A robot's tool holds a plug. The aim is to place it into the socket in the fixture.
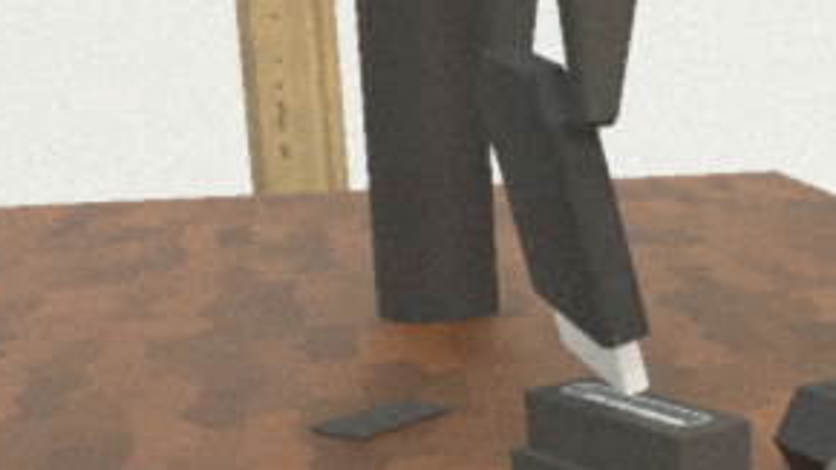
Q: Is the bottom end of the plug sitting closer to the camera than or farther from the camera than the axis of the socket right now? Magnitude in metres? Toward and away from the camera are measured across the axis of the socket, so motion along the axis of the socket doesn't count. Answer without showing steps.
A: 0.0061 m farther
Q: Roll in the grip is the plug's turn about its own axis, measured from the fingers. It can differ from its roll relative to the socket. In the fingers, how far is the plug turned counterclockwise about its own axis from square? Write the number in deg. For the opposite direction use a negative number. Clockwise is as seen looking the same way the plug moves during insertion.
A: -0.8
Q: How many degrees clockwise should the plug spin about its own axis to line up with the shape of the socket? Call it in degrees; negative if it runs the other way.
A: -17.7
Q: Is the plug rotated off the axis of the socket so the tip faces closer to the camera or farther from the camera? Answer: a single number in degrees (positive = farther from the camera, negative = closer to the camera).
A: 10.0
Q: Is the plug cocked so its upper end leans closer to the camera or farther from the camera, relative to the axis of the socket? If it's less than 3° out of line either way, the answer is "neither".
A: Closer
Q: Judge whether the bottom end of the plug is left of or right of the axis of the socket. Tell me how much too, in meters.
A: 0.0043 m left
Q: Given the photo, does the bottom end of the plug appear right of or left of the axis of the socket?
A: Left
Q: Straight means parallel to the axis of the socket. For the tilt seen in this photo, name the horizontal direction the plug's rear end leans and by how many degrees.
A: Left, 11.9°
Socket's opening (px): (633, 403)
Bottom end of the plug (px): (604, 364)
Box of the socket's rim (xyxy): [562, 383, 709, 425]
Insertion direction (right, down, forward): [0.01, 0.97, 0.25]
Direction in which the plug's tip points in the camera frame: [0.20, 0.88, 0.43]
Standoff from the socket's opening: 0.0050 m
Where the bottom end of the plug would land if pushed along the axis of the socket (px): (605, 394)
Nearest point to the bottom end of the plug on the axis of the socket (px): (632, 372)
